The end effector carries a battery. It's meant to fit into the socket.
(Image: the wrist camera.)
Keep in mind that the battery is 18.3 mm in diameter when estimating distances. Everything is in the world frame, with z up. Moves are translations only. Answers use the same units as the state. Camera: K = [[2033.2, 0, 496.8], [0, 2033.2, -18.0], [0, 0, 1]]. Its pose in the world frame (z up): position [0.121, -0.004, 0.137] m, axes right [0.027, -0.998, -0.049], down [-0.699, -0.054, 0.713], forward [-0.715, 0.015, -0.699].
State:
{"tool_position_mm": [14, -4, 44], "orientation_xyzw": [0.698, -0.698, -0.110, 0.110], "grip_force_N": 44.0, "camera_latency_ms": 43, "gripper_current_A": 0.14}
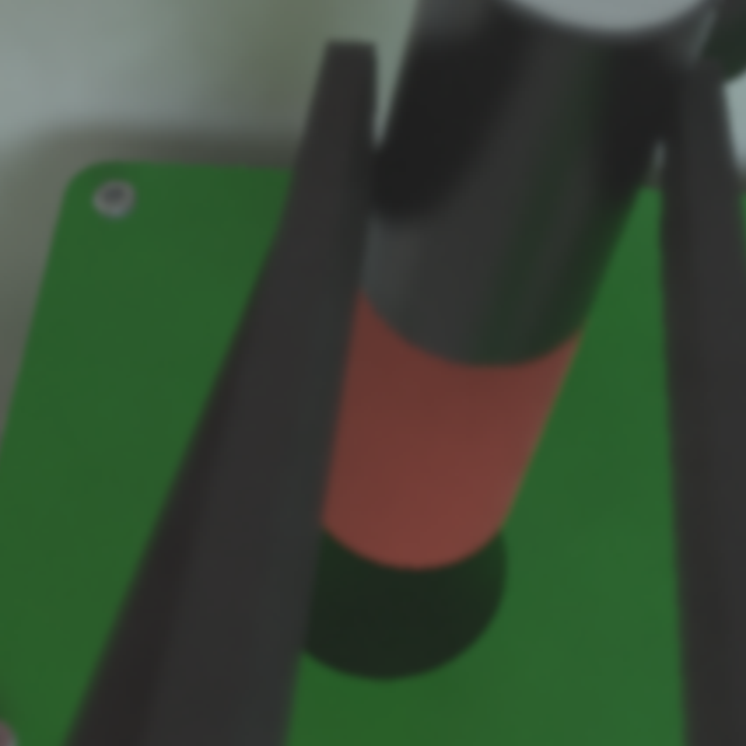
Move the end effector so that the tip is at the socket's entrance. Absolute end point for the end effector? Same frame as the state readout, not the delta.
[3, -2, 47]
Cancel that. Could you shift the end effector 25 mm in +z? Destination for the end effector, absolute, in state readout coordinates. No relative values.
[14, -4, 69]
